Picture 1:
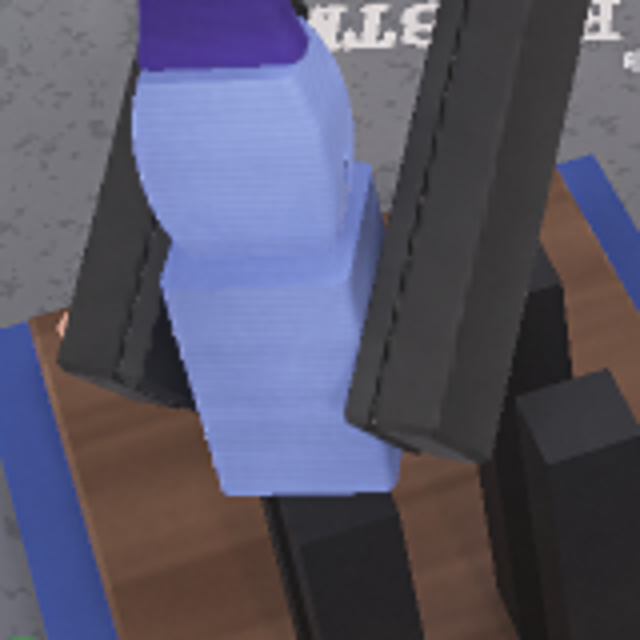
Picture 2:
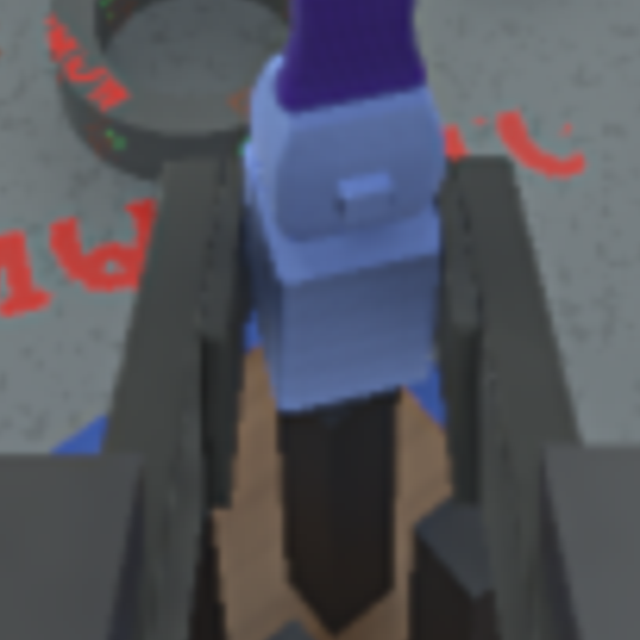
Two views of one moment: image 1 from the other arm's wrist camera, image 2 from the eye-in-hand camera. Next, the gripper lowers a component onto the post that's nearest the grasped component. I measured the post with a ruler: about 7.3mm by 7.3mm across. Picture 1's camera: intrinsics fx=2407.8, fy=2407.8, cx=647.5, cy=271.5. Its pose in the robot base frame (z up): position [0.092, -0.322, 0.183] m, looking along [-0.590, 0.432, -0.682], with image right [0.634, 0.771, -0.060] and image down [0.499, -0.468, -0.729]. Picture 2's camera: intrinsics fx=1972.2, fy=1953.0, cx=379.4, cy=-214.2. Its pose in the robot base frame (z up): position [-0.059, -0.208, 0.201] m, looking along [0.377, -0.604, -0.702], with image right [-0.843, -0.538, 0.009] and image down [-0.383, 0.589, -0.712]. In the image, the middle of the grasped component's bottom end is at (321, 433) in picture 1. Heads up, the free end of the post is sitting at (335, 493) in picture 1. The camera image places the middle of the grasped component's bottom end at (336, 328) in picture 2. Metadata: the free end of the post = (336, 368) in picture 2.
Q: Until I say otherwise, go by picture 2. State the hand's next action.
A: Roll the component 24° counterclockwise, as seen from its back end. Then guide it straight on.
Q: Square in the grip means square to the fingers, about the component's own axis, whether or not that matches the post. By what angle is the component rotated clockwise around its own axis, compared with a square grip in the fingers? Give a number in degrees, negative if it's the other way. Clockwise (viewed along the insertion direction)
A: -14
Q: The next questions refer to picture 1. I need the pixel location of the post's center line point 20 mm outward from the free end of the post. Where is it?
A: (289, 287)
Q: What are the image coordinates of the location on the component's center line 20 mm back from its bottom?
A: (264, 211)
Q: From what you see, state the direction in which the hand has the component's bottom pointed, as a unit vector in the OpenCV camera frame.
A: [0.09, 0.74, 0.66]
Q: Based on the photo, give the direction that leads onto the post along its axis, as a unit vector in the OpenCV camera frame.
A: [0.06, 0.73, 0.68]
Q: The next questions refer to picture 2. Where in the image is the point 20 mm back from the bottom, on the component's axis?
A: (344, 186)
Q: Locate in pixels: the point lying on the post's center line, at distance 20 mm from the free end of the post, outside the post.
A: (334, 231)
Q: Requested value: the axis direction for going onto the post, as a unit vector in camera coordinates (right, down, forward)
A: [-0.01, 0.71, 0.70]
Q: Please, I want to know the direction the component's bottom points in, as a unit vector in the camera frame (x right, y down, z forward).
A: [-0.04, 0.70, 0.71]
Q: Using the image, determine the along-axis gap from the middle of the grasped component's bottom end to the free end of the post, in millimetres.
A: 6 mm
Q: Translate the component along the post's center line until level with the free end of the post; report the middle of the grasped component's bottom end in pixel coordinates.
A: (336, 368)
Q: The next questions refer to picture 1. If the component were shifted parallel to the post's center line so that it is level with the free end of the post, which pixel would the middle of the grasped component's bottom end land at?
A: (335, 493)
